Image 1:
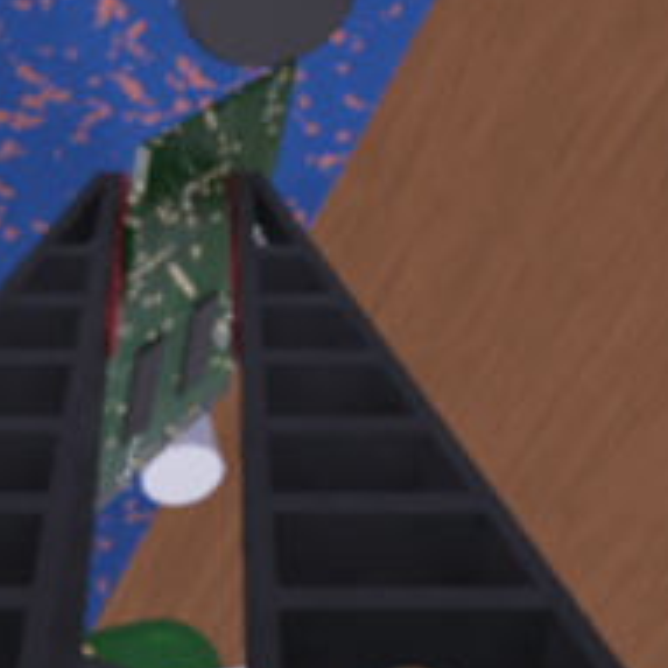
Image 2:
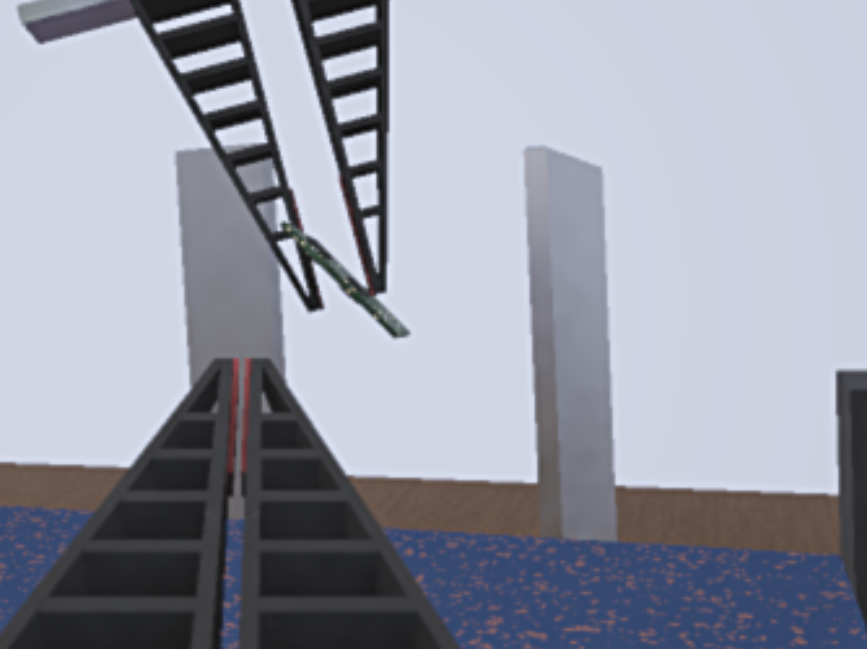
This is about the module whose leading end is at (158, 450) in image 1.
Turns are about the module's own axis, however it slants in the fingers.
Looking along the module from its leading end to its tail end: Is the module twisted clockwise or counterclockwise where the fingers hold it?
counterclockwise

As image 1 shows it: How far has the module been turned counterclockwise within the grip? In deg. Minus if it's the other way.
-30

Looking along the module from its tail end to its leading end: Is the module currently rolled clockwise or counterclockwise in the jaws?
clockwise

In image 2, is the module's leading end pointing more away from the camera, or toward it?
toward

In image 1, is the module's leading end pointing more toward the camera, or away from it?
away
